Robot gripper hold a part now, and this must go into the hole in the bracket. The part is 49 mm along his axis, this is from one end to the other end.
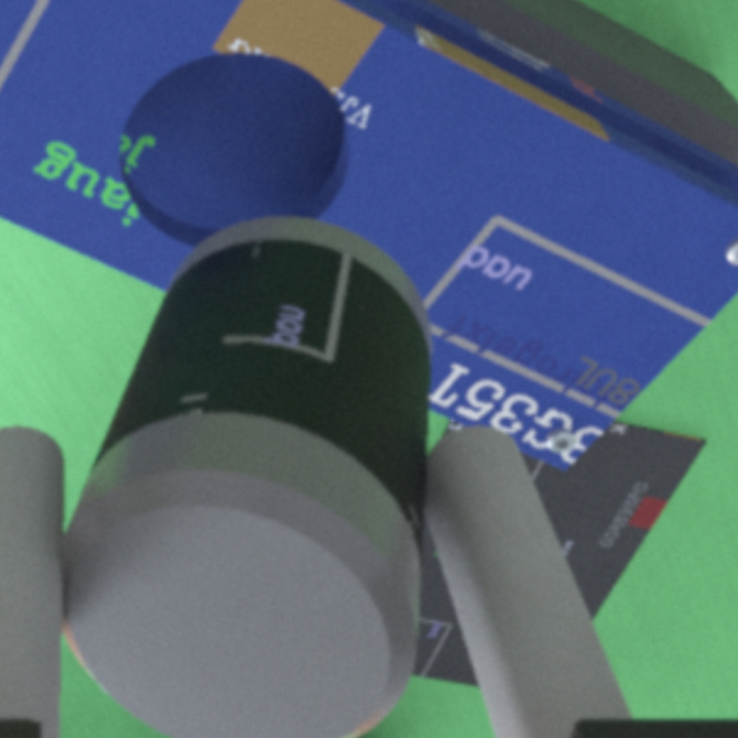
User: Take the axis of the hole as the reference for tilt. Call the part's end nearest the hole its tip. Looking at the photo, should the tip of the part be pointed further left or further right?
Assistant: It should be pointed further left.
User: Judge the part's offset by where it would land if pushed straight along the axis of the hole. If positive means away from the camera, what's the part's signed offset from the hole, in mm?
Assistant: +2.5 mm
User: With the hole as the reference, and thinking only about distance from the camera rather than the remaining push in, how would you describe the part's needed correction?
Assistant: Closer to the camera
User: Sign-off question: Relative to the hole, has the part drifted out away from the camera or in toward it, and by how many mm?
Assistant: Out away from the camera, 2.5 mm
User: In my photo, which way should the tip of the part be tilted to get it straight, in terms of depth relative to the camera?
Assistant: Toward the camera
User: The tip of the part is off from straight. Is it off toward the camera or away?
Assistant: away
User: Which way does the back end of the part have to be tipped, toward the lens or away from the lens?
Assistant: Away from the lens
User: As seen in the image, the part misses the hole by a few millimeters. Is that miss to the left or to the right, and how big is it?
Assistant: To the right, 3.7 mm
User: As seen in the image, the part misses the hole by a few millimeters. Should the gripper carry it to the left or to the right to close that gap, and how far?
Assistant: To the left, 3.7 mm
